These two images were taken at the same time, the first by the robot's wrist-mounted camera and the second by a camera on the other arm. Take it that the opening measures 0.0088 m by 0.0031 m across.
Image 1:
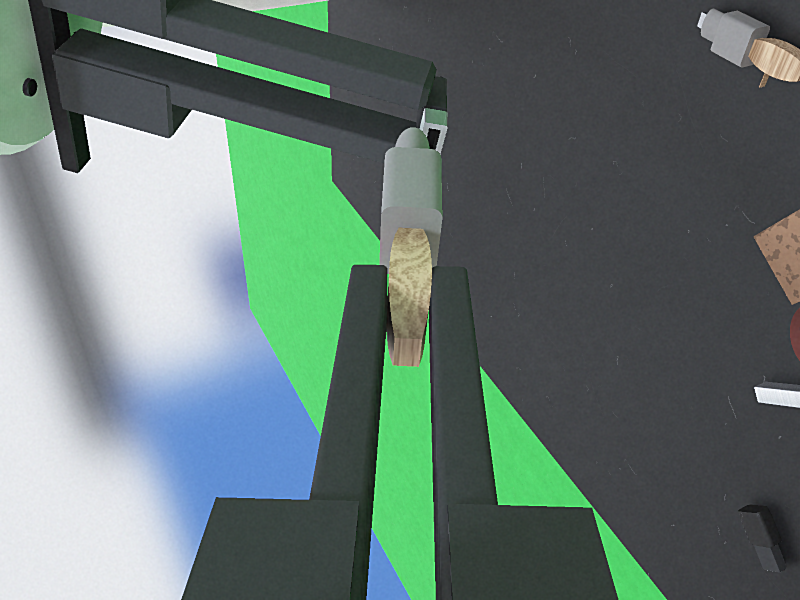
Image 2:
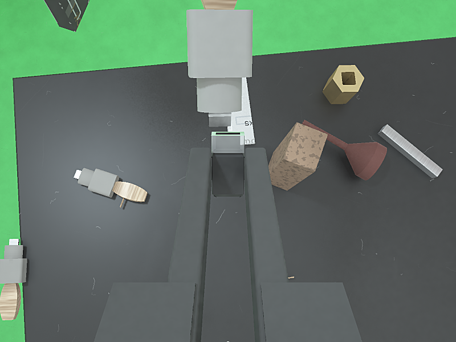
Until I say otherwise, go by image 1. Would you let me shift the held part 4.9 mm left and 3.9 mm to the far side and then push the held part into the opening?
No. That move goes the wrong way. Roll the held part 7 deg clockwise, as seen from its tail end. Shift the held part 4.9 mm right and 3.9 mm to the far side. Then push it straight in.
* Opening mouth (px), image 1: [431, 143]
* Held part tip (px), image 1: [412, 140]
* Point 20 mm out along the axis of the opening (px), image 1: [431, 192]
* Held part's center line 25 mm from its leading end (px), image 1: [410, 205]
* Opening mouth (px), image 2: [227, 133]
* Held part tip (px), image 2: [219, 126]
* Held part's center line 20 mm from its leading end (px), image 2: [219, 66]
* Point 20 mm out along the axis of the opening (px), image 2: [227, 77]
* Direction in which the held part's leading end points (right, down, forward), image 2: [0.00, 0.95, 0.32]
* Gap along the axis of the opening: 4.0 mm
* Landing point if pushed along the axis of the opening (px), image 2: [219, 137]
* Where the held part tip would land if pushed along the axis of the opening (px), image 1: [412, 130]

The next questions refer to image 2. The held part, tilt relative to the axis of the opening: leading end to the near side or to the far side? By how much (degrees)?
0 deg

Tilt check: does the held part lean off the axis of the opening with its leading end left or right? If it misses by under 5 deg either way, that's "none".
none
